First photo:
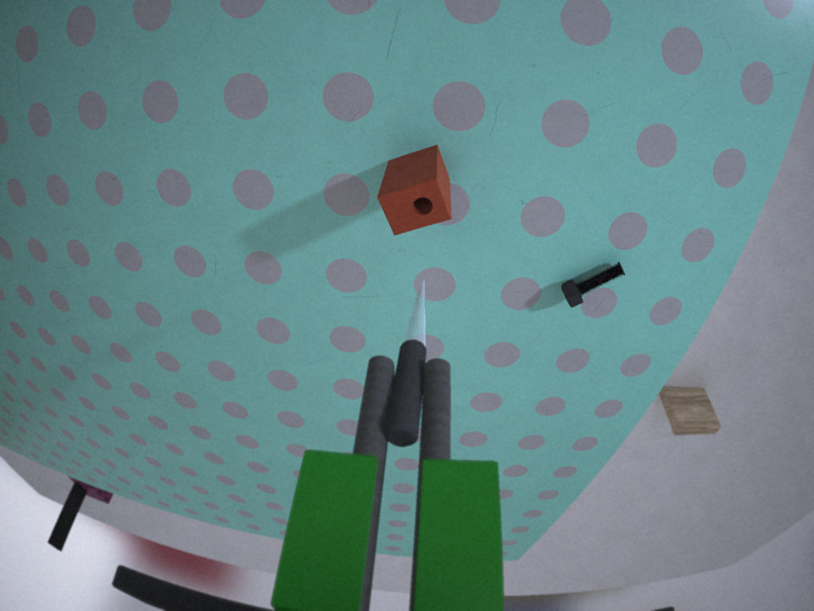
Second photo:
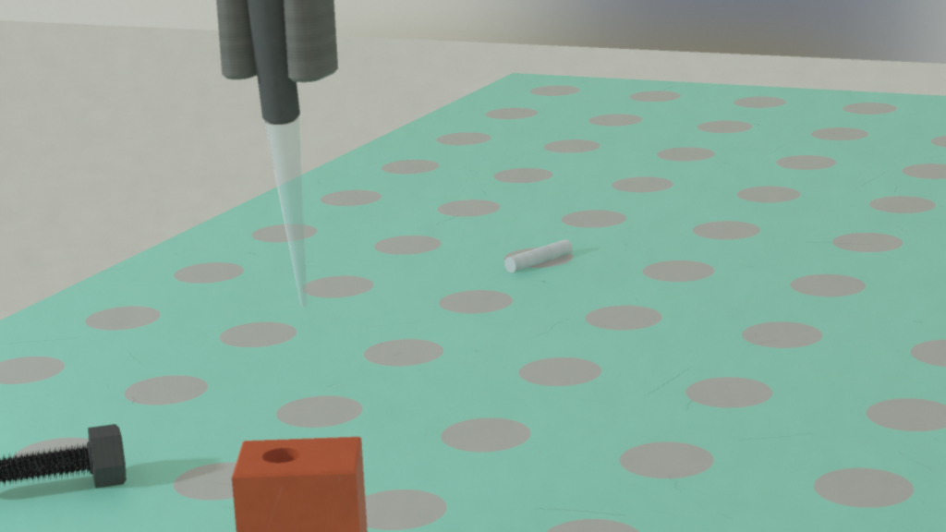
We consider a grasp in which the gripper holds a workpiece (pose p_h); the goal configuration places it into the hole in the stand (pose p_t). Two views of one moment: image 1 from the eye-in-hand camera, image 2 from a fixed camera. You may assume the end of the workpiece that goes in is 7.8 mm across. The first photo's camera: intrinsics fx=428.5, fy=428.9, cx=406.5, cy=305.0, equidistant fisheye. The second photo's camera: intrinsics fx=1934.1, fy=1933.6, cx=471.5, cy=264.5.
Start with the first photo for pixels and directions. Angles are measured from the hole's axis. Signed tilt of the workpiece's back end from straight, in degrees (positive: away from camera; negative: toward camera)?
-8°
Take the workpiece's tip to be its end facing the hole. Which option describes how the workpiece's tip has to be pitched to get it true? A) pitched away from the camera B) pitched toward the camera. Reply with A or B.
B
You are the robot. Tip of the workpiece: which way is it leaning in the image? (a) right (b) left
a
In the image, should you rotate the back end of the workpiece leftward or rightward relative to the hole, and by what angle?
Rightward, 2°
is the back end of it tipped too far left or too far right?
left
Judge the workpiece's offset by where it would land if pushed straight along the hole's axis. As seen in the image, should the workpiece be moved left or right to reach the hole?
Left
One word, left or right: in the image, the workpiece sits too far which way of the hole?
right
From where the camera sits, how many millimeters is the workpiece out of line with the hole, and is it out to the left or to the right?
2.3 mm, to the right
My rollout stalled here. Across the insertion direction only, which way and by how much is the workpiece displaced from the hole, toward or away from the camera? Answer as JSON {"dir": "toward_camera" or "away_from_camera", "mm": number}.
{"dir": "away_from_camera", "mm": 19.7}
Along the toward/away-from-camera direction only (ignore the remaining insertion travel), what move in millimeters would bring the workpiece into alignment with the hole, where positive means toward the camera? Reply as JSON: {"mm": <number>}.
{"mm": 19.7}
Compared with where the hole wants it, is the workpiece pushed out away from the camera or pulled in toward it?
Pushed out
